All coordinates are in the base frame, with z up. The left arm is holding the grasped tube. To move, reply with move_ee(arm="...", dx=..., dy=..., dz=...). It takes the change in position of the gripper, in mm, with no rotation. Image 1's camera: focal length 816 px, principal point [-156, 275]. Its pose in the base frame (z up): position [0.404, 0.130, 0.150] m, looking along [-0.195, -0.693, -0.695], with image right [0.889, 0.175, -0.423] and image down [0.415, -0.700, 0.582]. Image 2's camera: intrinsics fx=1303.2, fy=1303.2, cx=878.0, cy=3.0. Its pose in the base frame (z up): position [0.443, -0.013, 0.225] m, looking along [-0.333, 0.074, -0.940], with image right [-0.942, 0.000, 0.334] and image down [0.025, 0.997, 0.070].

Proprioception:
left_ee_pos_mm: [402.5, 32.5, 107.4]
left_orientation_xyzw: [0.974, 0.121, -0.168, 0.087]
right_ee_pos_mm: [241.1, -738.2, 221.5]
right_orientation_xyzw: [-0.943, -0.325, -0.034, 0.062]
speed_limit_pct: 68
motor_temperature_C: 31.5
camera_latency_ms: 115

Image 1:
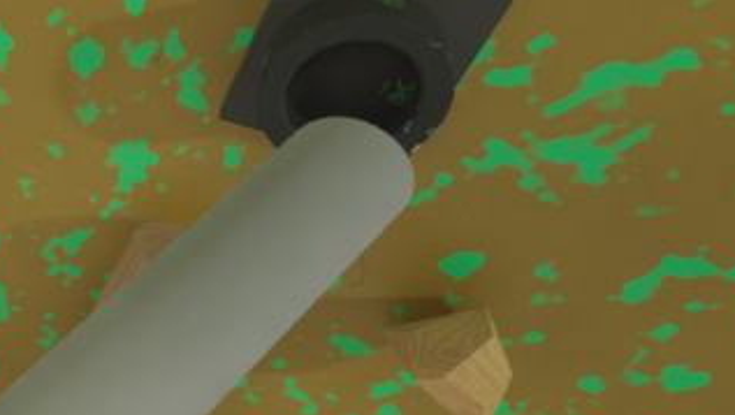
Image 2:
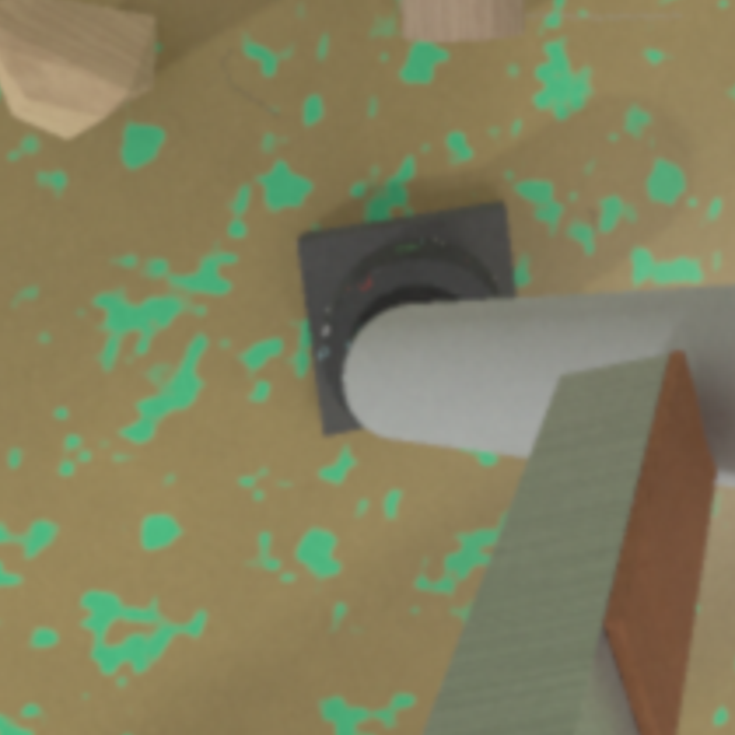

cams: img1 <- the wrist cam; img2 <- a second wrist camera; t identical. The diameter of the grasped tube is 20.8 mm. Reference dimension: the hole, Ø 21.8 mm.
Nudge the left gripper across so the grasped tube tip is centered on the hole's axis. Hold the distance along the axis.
move_ee(arm="left", dx=-0.9, dy=3.2, dz=0.0)
